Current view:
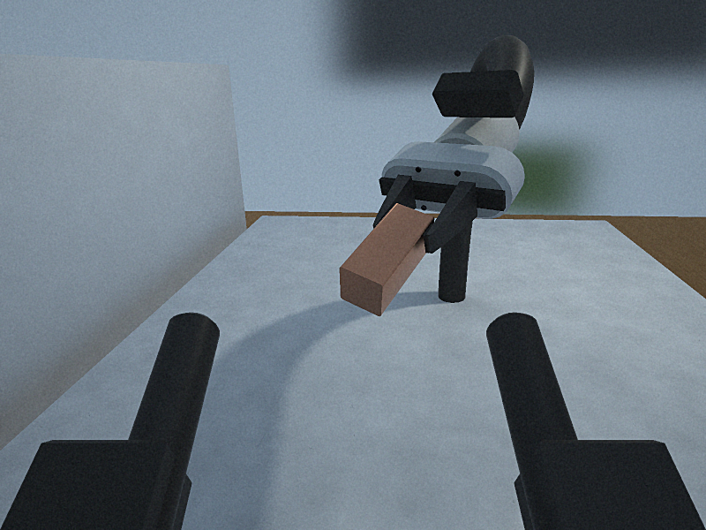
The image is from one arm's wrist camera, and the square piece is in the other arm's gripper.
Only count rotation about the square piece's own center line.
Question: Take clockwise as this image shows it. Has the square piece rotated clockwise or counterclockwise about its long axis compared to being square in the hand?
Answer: clockwise
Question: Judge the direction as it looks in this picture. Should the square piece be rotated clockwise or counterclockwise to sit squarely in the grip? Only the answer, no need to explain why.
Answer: counterclockwise
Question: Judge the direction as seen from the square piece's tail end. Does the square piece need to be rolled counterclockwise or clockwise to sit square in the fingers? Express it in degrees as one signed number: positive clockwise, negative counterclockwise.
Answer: 14
